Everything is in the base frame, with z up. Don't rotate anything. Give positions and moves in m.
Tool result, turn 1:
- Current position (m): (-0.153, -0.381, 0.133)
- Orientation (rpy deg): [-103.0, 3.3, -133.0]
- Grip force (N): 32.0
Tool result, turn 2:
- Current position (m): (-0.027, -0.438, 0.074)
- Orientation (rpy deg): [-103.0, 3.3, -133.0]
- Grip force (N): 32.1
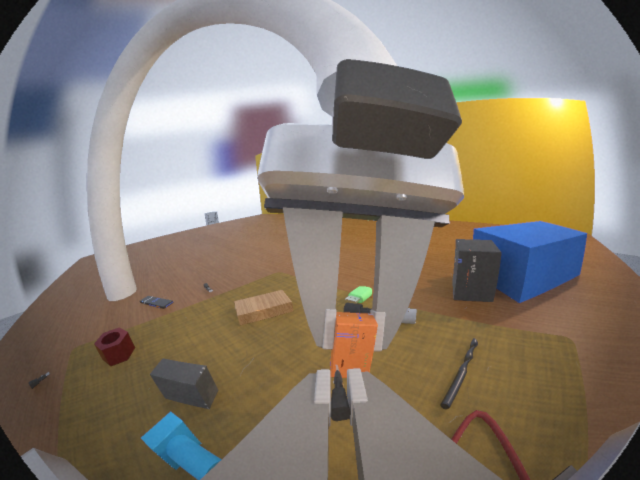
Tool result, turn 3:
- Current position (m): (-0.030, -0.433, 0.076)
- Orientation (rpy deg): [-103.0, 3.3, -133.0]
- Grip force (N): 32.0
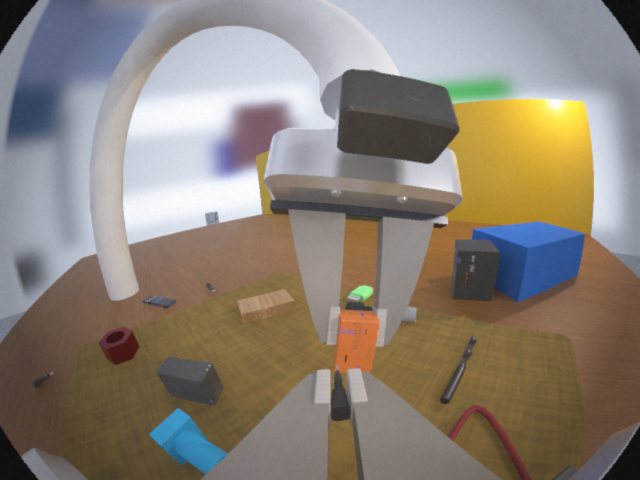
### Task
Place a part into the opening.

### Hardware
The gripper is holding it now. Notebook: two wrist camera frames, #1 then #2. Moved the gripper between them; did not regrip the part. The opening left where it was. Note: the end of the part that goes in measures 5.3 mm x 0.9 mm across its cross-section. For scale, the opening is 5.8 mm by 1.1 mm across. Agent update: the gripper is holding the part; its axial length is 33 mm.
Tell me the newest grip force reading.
32.0 N

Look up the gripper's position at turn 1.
(-0.153, -0.381, 0.133)
